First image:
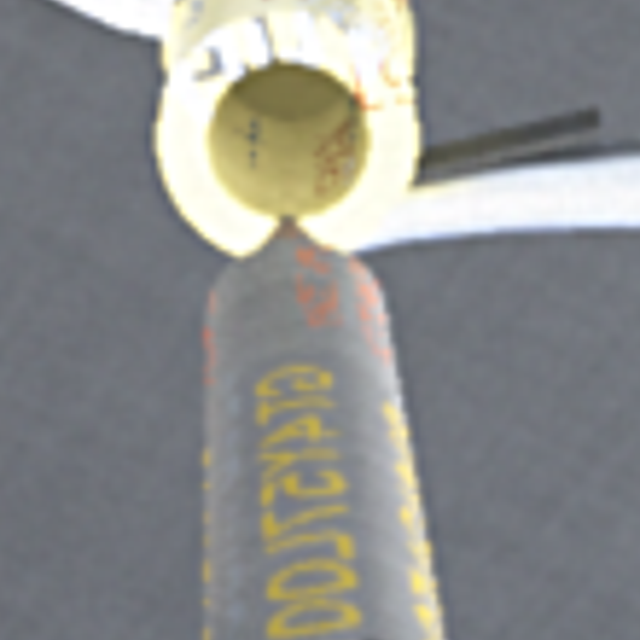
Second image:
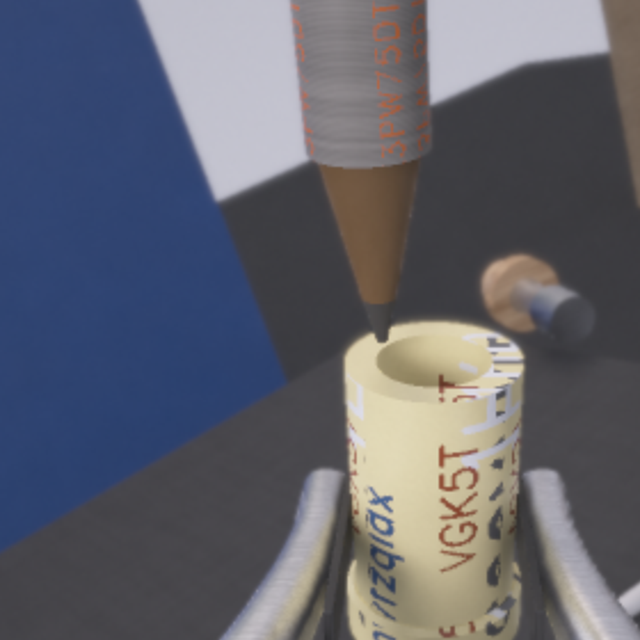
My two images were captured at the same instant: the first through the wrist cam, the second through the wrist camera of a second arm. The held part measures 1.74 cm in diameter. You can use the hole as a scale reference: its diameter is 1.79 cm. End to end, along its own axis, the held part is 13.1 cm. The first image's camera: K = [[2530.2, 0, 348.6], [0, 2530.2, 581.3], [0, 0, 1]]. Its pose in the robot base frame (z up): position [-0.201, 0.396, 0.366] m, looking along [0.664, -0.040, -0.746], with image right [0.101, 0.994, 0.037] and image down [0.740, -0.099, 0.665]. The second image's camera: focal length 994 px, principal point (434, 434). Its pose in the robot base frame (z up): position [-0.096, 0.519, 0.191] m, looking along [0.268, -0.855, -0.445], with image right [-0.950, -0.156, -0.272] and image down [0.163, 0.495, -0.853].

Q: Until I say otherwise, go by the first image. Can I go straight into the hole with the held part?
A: Not yet. Shift the held part 8.3 mm to the near side. Then push it straight in.
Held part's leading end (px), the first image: (286, 221)
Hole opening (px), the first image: (288, 140)
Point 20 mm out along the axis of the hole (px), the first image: (288, 196)
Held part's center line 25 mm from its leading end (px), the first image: (294, 305)
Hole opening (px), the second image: (434, 359)
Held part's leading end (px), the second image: (382, 340)
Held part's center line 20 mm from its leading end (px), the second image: (373, 215)
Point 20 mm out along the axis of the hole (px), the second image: (434, 233)
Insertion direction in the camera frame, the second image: [0.00, 0.86, 0.51]
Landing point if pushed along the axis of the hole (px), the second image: (382, 352)
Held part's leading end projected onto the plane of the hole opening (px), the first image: (286, 216)
